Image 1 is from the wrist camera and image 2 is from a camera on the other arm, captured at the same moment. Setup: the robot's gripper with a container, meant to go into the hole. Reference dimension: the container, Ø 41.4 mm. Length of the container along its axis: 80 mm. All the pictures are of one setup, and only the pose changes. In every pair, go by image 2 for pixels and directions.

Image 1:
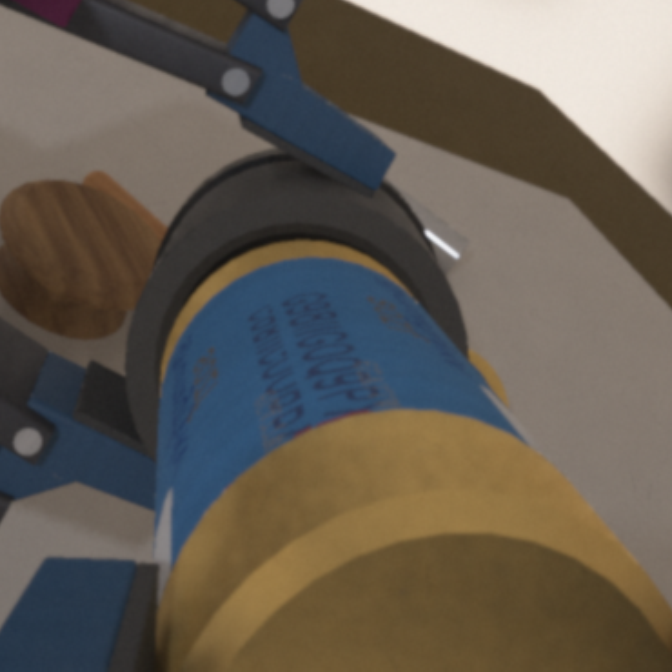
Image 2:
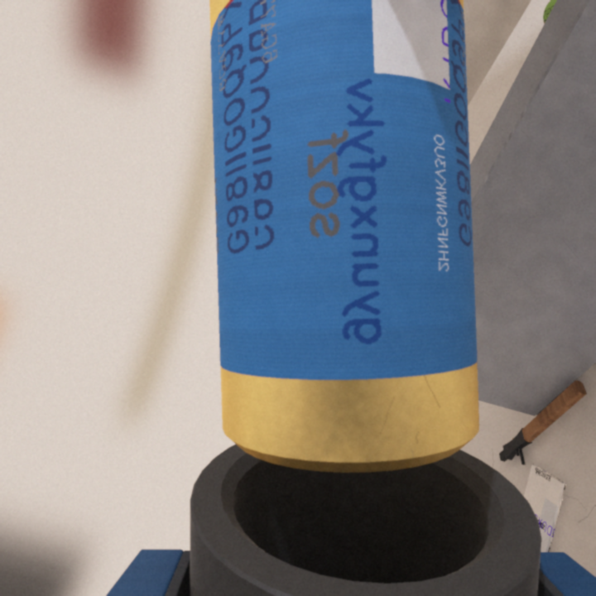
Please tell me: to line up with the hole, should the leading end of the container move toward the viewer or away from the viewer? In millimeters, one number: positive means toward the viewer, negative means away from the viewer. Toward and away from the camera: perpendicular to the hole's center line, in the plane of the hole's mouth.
-1.6
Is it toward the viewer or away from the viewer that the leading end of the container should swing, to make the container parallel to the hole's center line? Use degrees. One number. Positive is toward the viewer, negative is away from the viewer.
-5.6
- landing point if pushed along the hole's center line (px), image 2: (345, 487)
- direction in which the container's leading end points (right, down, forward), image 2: [0.03, 1.00, -0.01]

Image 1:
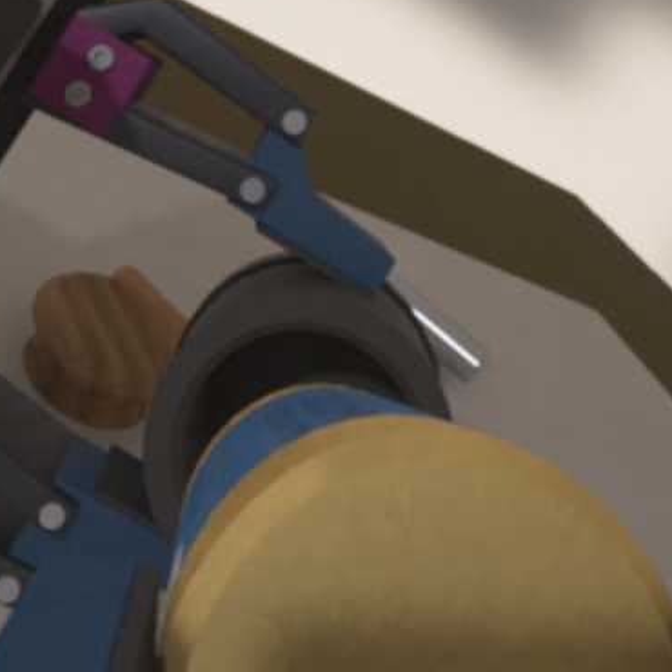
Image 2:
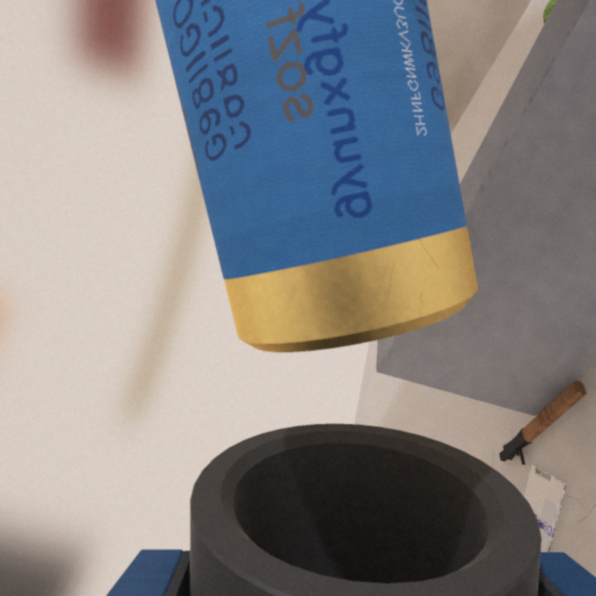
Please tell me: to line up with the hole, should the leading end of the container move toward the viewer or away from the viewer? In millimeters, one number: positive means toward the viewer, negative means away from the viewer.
3.8
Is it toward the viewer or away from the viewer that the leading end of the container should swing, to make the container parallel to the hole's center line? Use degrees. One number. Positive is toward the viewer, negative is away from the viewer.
3.3
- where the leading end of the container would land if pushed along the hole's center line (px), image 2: (349, 472)
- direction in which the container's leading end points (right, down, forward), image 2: [0.22, 0.97, 0.11]
